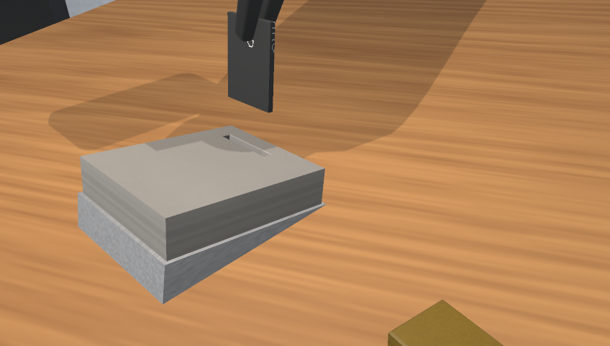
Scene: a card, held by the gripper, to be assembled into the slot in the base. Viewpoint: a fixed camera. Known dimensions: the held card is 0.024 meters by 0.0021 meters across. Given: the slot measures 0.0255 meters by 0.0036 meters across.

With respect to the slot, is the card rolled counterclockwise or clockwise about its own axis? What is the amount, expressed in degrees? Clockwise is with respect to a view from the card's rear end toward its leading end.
0.0°
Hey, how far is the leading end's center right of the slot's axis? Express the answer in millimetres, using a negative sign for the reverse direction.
0.7
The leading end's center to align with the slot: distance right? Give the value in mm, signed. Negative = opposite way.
-0.7
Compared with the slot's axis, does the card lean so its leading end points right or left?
right
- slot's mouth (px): x=245, y=144
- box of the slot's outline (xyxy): [222, 134, 271, 156]
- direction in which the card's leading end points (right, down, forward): [-0.06, 0.91, 0.41]
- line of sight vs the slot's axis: 69.4°
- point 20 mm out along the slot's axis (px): x=247, y=94
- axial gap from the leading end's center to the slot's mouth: 16.1 mm
